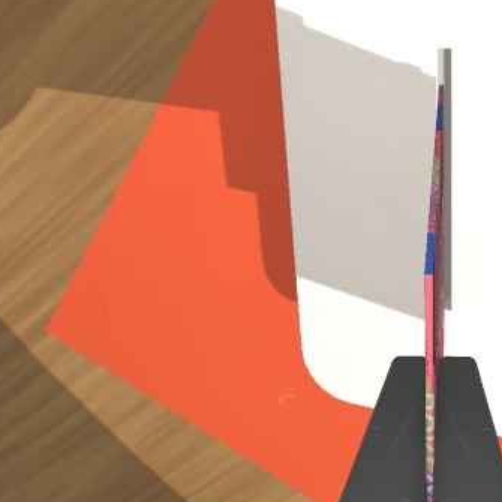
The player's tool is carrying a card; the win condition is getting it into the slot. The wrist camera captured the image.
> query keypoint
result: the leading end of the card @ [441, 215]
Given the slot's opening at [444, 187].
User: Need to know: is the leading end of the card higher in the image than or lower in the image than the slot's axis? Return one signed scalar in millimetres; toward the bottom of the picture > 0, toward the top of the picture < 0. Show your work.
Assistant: Tip at [441, 215], slot at [444, 187]
Gap along the axis ≈ 2.5 mm
Pushed straight in, it lands at [446, 211]
Its miss has a component of 23.8 px toward the bottom of the picture
Scale that way ≈ 4.59 px/mm
Offset = 23.8 / 4.59 = 5.2 mm
=> 5.2

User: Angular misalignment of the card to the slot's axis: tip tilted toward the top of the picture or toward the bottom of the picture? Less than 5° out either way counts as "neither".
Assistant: neither

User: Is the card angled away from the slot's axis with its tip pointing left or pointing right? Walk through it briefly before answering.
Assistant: Tip at [441, 215]
50 mm back along its center line: [436, 334]
If it were straight, that would be at [326, 318]
The difference has a component of 104.2 px right
At about 5.93 px/mm, that's 104.2 / 5.93 = 17.6 mm
Its tail end leans asin(17.6 / 50) = 21° that way, so its tip points left
=> left
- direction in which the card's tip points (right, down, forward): [0.05, -0.42, 0.91]
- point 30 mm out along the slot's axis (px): [382, 238]
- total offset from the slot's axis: 5.2 mm
